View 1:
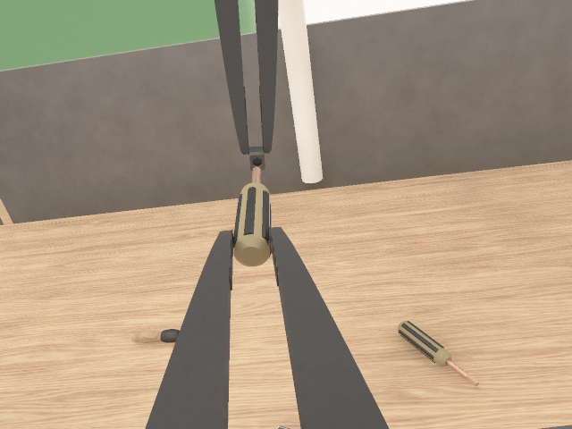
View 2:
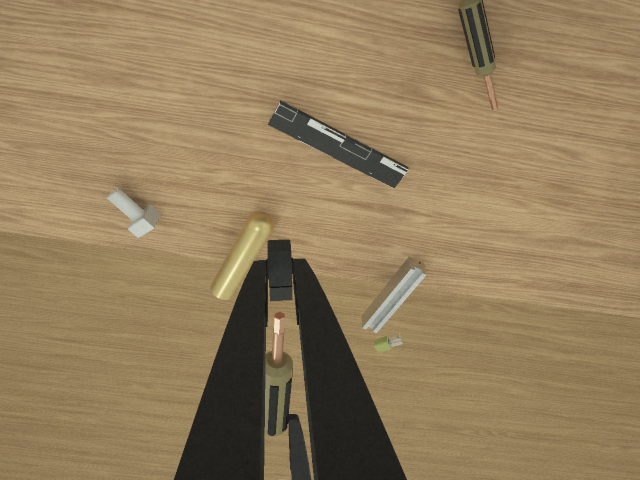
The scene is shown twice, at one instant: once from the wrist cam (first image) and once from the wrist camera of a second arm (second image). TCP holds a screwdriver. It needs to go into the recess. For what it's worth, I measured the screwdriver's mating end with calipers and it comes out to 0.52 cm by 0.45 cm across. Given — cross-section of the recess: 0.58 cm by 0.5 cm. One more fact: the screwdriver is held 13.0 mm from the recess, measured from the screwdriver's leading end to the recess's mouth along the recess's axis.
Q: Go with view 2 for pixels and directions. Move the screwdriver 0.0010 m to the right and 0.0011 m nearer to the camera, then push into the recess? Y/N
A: No. Tilt the screwdriver's tail end 4° to the right and 8° nearer to the camera, pivoting on its tip. Then make that move, and guide it straight in.
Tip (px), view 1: x=256, y=169
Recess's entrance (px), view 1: x=257, y=162
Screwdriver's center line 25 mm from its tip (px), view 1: x=255, y=187
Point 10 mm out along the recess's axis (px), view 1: x=258, y=166
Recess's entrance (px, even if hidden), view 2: x=281, y=293
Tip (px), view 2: x=279, y=315
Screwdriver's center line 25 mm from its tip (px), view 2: x=277, y=350
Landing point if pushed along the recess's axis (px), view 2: x=278, y=292
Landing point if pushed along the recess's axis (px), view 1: x=255, y=164
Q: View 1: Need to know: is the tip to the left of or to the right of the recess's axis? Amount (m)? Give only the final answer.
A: 0.0011 m left
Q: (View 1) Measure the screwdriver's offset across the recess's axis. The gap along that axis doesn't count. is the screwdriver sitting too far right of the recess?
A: no
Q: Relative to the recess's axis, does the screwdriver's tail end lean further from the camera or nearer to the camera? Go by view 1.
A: Further
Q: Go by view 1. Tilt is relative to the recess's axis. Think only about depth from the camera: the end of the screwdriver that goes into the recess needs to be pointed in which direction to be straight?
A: Away from the camera
